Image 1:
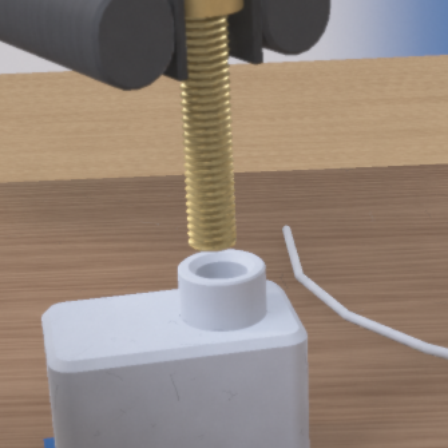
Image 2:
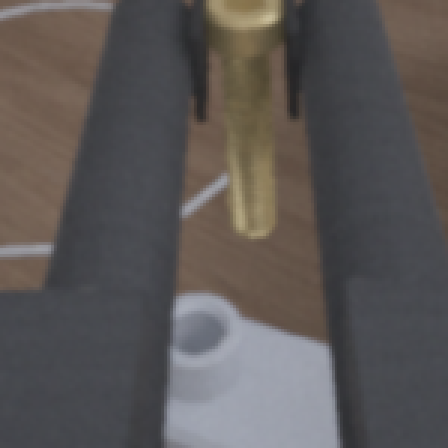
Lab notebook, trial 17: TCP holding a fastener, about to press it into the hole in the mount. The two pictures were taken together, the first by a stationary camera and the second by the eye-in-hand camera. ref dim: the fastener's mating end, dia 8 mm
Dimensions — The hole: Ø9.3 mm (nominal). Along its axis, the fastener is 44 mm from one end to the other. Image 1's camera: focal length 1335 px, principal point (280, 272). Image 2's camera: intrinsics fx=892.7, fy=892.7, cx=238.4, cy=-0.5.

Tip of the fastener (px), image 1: (212, 243)
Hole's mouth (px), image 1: (221, 265)
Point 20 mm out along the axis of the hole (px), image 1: (216, 157)
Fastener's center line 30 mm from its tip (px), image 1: (204, 62)
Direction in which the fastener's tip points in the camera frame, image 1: [0.02, 0.91, 0.40]
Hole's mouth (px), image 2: (195, 327)
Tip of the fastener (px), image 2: (252, 222)
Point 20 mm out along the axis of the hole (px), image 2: (187, 238)
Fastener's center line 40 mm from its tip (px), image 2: (244, 25)
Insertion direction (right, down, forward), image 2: [0.04, 0.87, 0.49]
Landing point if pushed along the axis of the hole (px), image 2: (254, 268)
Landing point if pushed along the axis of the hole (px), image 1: (215, 304)

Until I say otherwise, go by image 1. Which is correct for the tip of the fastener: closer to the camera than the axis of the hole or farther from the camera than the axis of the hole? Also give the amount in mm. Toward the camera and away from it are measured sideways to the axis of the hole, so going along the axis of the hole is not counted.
Closer, 16.2 mm

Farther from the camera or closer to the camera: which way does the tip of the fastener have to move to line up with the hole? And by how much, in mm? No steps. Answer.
Farther, 16.2 mm

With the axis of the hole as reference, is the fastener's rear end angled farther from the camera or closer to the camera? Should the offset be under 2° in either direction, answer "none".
none

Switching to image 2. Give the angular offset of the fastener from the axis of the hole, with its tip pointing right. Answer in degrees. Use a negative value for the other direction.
0
